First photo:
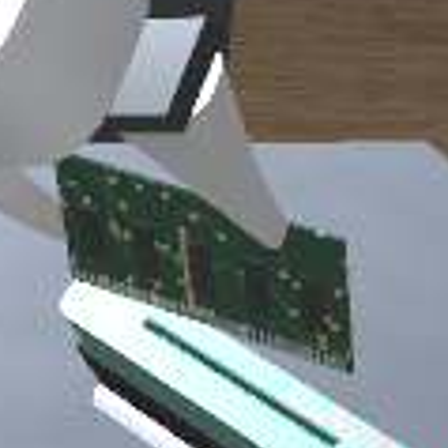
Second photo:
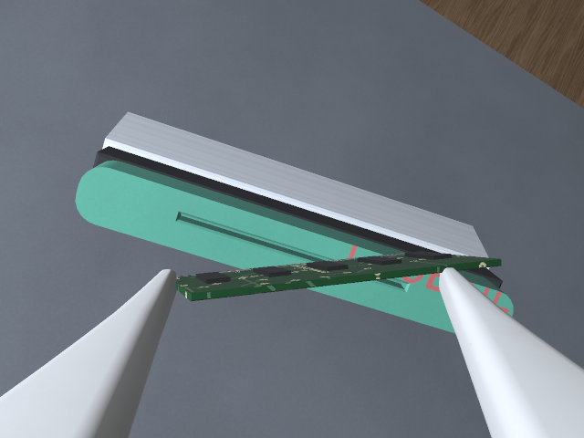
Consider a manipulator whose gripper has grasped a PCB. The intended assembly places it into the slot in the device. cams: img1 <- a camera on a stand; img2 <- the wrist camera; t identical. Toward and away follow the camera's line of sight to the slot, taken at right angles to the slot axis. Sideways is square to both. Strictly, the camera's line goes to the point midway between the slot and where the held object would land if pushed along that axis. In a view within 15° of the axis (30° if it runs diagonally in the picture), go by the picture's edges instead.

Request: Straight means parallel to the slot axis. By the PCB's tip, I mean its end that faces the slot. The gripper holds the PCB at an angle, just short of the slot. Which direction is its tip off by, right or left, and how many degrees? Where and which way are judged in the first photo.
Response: Left, 19 degrees
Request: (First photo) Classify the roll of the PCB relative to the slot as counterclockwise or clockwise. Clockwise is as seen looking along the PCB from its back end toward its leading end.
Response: counterclockwise
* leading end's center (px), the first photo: [209, 324]
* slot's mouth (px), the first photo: [236, 379]
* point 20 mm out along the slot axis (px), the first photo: [198, 321]
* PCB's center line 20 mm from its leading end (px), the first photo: [201, 253]
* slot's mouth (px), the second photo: [296, 253]
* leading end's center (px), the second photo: [303, 266]
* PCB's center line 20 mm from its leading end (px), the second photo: [331, 272]
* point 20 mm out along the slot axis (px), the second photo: [301, 274]
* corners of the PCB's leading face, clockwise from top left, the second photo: [174, 276], [414, 251], [415, 257], [174, 282]
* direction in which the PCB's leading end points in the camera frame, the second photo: [-0.32, 0.01, 0.95]
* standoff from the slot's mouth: 17.4 mm
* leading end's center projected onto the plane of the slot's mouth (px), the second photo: [298, 248]
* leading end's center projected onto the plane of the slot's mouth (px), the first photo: [241, 375]
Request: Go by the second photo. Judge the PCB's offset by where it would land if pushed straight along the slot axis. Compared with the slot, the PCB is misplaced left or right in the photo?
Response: Right
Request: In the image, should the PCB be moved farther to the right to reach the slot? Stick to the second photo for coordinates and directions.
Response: No
